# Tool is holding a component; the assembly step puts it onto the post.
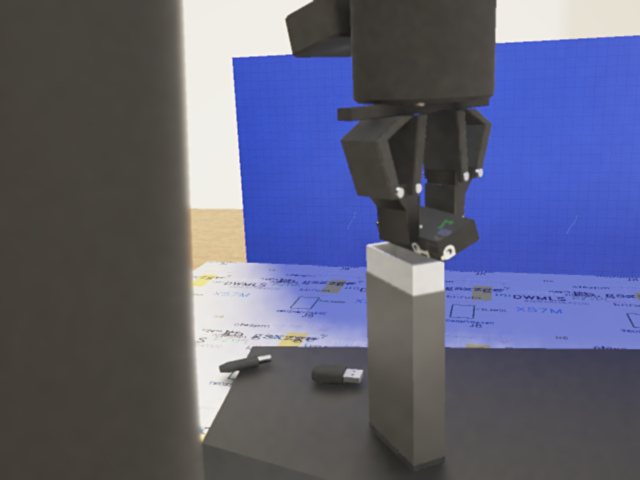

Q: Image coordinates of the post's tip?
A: (403, 252)

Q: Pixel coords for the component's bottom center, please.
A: (427, 240)

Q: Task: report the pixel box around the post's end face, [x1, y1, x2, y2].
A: [366, 240, 444, 266]

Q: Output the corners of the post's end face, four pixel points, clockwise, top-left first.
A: (366, 244), (394, 240), (444, 260), (412, 266)

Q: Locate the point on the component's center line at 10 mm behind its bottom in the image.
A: (423, 224)

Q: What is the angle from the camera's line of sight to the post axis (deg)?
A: 75

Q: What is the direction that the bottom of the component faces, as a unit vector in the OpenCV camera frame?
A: [0.33, 0.87, 0.38]

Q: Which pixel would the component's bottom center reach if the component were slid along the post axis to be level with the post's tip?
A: (427, 250)

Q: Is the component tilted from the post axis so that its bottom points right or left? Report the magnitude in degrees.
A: 16° right

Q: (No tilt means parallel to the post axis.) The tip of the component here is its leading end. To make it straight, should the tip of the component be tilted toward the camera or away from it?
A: The tip should be tilted 12° toward the camera.

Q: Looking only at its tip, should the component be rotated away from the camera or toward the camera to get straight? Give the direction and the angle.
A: Toward the camera, 12°

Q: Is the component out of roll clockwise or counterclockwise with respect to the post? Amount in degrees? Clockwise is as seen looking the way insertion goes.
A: 4° counterclockwise

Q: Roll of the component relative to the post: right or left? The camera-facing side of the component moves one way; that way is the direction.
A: Right

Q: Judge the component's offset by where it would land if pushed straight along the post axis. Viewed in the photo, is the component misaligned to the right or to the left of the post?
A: Right

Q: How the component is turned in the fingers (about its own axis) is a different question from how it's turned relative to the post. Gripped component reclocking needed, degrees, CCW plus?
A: +20°
